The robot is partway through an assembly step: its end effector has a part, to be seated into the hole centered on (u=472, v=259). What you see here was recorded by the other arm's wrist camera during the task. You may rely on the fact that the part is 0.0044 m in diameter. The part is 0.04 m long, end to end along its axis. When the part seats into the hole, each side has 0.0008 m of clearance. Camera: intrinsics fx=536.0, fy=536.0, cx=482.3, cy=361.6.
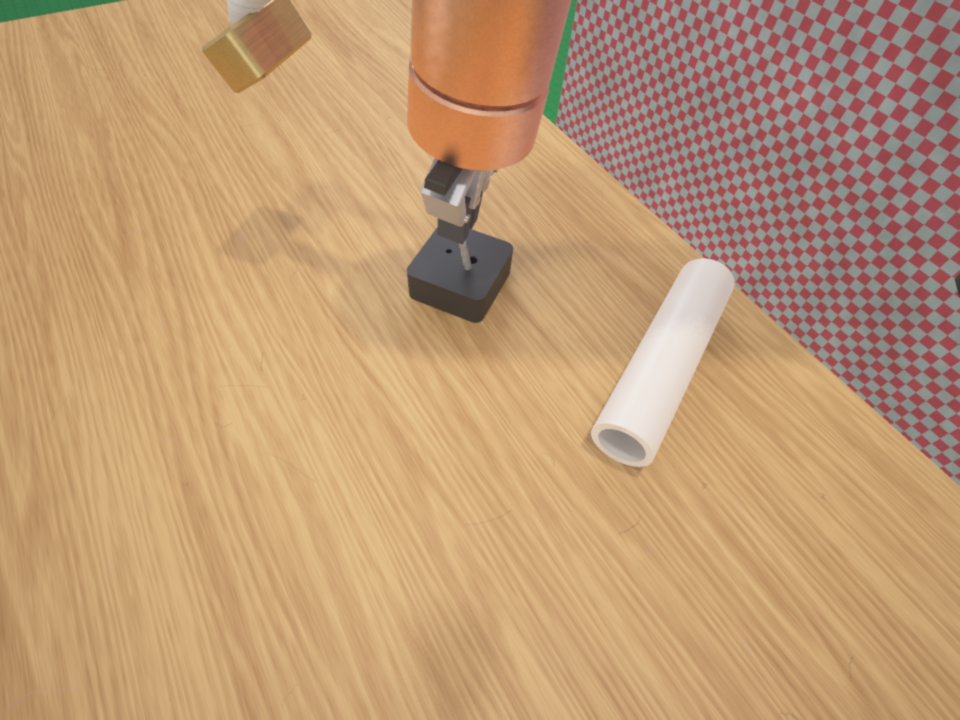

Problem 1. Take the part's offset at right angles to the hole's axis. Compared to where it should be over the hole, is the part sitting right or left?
left
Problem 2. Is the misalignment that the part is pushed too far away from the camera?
No
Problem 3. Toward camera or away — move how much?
8 mm away from the camera.
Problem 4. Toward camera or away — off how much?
8 mm toward the camera.
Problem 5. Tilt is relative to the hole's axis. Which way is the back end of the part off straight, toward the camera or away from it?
Away from the camera, by 4°.
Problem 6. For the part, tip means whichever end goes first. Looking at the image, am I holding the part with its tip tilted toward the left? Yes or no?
No
